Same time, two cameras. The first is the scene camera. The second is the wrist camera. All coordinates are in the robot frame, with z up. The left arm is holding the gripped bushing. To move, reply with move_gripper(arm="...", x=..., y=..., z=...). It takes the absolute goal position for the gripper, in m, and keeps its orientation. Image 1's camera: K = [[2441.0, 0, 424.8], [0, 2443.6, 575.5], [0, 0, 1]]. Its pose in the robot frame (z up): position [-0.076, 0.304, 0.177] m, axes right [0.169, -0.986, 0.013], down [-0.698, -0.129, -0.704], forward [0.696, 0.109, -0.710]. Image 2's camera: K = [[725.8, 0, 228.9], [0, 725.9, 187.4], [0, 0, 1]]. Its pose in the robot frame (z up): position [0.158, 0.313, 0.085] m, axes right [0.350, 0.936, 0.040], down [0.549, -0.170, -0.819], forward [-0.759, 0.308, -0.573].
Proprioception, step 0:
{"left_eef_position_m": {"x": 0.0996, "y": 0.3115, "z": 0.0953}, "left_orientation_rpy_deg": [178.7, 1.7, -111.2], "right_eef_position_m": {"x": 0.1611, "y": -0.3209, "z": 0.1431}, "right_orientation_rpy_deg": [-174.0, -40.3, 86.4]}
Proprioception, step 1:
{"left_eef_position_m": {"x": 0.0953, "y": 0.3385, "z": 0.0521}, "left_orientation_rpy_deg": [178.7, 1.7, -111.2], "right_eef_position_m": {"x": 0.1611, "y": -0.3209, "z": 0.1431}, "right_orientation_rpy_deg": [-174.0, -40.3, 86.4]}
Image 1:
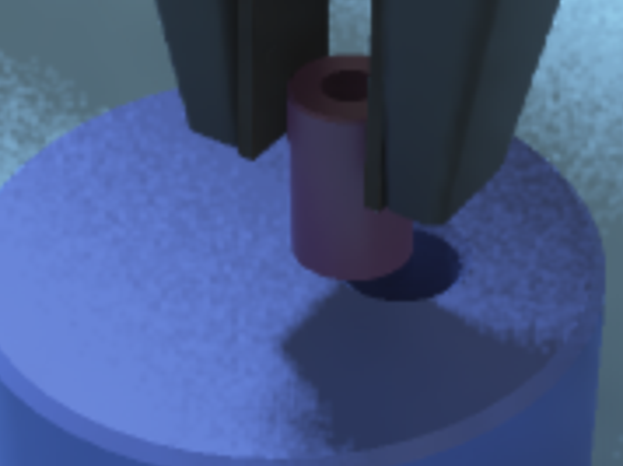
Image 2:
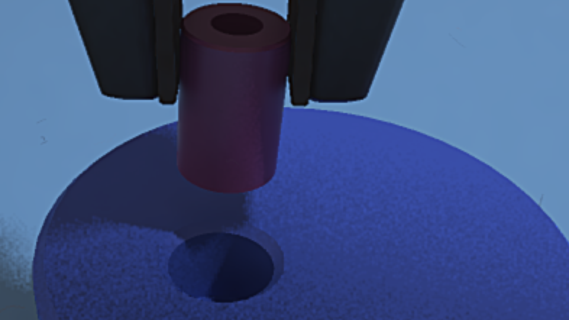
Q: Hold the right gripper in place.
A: move_gripper(arm="right", x=0.1611, y=-0.3209, z=0.1431)
